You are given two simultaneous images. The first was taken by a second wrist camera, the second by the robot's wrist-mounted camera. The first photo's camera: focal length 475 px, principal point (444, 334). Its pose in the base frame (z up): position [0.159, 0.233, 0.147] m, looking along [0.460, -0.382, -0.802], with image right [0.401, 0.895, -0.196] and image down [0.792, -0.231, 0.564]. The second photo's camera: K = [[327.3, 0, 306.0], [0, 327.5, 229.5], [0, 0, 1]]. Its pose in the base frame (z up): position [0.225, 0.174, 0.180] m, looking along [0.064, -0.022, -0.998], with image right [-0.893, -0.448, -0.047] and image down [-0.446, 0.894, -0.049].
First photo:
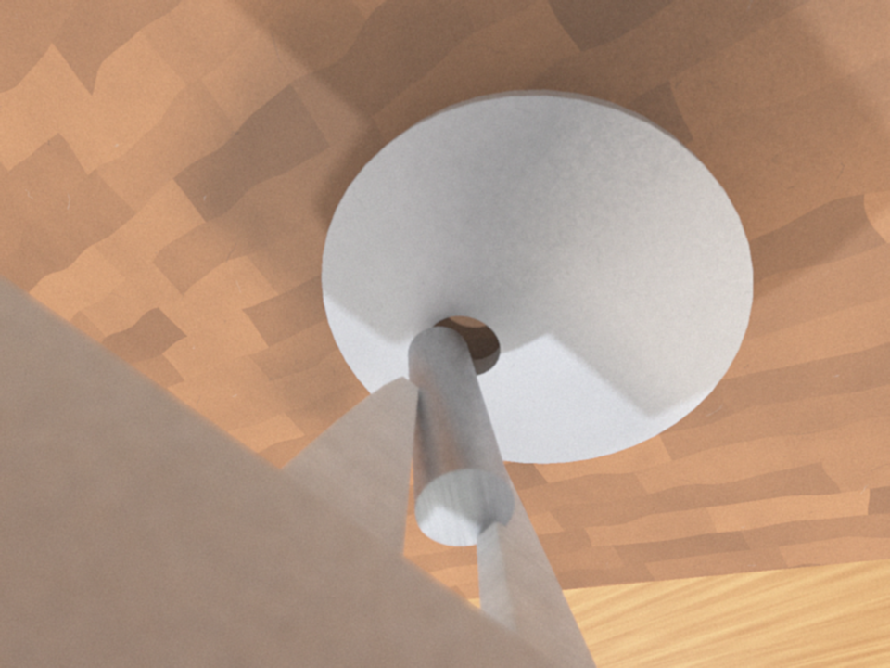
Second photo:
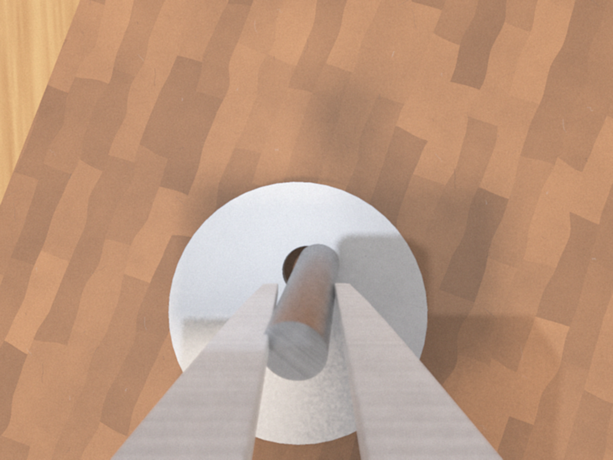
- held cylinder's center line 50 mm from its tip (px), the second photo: (298, 334)
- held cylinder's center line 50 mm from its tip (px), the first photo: (459, 479)
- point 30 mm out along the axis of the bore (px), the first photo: (441, 423)
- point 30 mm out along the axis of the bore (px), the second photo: (302, 277)
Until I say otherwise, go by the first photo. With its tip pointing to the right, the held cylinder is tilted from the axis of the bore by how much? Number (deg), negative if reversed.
-13
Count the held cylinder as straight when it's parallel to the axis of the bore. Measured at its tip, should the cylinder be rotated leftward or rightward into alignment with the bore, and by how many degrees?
Rightward, 13°
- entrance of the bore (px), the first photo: (463, 347)
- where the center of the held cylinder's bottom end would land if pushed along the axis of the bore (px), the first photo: (441, 343)
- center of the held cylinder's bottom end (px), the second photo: (318, 263)
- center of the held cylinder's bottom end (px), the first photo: (438, 354)
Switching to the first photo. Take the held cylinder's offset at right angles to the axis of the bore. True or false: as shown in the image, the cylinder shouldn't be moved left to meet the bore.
True
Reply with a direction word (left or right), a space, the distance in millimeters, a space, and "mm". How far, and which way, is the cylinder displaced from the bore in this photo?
left 6.1 mm
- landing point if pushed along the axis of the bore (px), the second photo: (318, 262)
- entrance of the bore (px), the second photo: (306, 270)
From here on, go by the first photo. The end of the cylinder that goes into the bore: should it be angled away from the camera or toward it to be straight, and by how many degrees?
Toward the camera, 15°
